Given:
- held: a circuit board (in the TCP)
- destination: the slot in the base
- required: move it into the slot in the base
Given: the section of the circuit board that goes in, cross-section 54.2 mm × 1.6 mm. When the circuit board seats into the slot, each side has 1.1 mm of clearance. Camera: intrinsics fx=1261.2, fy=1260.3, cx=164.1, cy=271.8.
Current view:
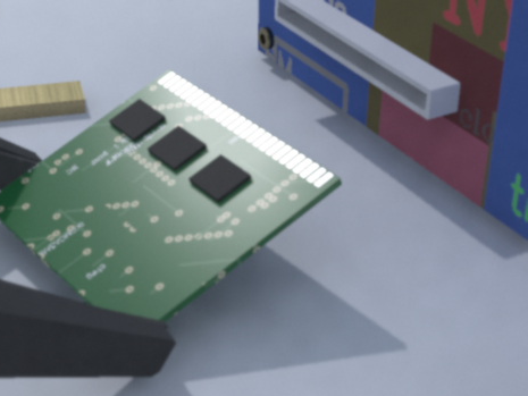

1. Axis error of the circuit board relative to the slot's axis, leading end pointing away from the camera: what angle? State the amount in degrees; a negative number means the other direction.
-5

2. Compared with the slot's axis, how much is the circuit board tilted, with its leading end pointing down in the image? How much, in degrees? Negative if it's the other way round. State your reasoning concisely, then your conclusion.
Leading end at x=249, y=122
30 mm back along its center line: x=128, y=212
If it were straight, that would be at x=108, y=158
The difference has a component of 57.6 px down in the image
At about 5.38 px/mm, that's 57.6 / 5.38 = 10.7 mm
Its back end leans asin(10.7 / 30) = 21° that way, so its leading end points up in the image
Answer: -21

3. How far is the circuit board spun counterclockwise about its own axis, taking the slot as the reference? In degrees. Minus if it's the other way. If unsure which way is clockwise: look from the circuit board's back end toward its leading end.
-2

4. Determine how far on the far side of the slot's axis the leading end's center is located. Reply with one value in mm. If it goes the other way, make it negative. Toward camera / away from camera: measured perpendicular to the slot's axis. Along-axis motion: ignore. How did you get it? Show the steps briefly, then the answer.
Leading end at x=249, y=122, slot at x=346, y=51
Gap along the axis ≈ 34.6 mm
Pushed straight in, it lands at x=397, y=83
Its miss has a component of 43.0 px towards the camera
Scale that way ≈ 2.63 px/mm
Offset = 43.0 / 2.63 = 16.3 mm
Answer: -16.3

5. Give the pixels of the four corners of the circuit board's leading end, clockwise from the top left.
x=171, y=70, x=338, y=175, x=340, y=182, x=173, y=75

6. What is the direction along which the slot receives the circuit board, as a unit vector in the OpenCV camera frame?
[0.89, -0.27, 0.36]

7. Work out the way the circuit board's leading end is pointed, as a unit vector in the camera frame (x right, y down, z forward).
[0.77, -0.59, 0.23]

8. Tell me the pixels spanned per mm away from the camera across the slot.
2.5

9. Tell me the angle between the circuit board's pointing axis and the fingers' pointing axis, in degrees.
51

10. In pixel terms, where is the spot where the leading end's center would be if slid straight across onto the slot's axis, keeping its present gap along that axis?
x=203, y=86
